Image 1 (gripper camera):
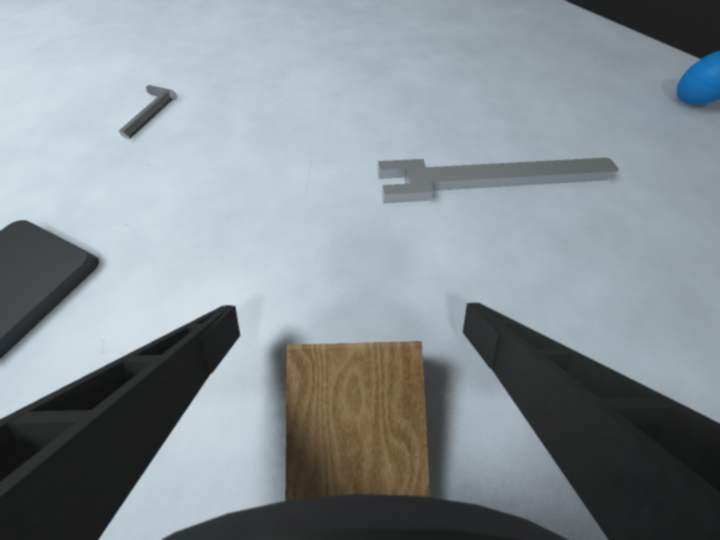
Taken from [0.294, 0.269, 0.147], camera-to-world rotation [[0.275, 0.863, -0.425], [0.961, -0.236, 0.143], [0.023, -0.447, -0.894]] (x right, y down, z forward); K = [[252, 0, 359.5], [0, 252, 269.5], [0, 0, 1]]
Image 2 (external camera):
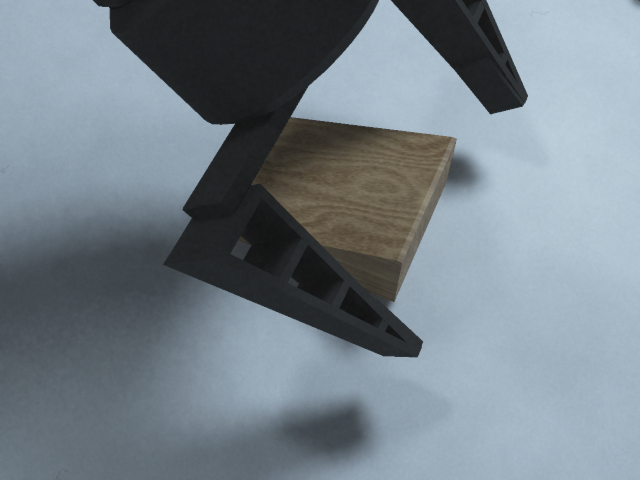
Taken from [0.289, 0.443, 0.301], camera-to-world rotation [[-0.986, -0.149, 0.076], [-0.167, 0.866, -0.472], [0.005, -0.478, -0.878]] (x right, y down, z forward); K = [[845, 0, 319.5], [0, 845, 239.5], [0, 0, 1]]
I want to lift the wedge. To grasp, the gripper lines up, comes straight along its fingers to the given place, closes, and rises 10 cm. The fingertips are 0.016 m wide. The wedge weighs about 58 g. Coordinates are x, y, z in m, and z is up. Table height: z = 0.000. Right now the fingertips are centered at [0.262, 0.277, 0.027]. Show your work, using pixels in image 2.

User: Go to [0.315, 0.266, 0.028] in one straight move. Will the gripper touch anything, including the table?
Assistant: Path of the gripper's tip: [460, 217] to [325, 170]
Height above the table: 0.027 m to 0.028 m
Nothing is in the way.
Answer: No
